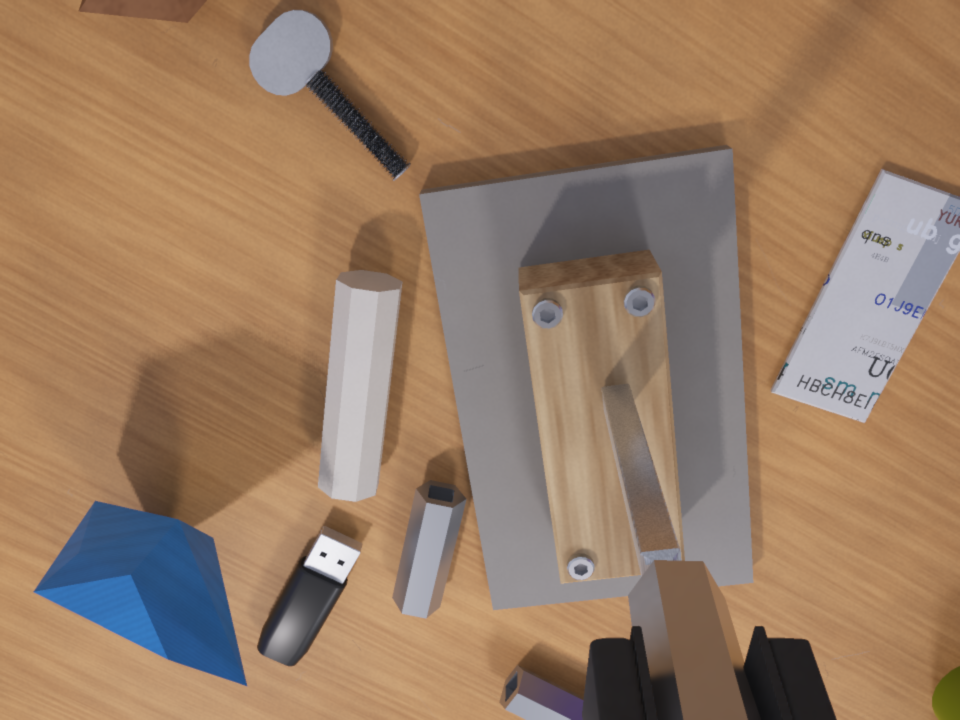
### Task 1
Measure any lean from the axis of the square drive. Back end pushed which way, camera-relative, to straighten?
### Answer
Away from the camera.
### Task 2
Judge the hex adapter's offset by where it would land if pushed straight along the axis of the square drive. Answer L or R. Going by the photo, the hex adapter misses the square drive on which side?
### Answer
R
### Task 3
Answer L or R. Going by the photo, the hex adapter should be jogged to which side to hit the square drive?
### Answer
L
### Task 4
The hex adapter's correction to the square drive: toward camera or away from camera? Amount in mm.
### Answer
Away from camera, 4.1 mm.
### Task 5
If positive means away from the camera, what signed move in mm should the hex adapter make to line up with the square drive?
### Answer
+4.1 mm
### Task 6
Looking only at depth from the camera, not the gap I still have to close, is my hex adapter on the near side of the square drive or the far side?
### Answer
It's on the near side.
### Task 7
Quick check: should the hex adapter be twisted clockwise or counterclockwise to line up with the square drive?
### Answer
clockwise
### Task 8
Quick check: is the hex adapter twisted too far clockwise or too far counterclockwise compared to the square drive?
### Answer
counterclockwise
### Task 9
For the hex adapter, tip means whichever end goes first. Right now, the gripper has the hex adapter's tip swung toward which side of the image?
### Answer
Right
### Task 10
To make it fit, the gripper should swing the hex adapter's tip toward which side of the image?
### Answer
Left
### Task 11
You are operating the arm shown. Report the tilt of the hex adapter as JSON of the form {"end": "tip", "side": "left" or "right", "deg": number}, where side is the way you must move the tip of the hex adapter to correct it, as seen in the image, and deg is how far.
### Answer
{"end": "tip", "side": "left", "deg": 2}
